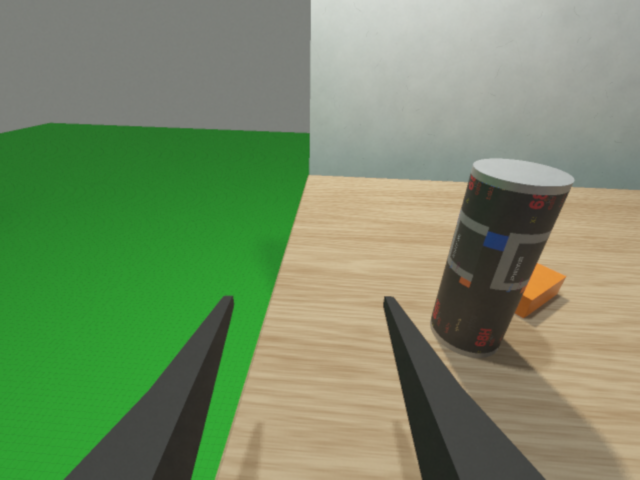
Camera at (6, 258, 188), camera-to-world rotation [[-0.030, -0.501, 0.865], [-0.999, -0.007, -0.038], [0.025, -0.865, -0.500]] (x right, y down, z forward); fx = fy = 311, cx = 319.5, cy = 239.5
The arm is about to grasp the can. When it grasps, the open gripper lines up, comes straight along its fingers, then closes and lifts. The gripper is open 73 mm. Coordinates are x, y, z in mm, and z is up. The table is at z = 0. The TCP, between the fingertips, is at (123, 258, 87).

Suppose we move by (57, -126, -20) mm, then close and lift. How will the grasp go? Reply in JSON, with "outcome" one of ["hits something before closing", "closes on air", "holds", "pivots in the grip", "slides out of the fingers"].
{"outcome": "holds"}

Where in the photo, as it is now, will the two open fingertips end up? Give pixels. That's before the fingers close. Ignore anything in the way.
(438, 266) and (542, 267)

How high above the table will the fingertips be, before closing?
67 mm
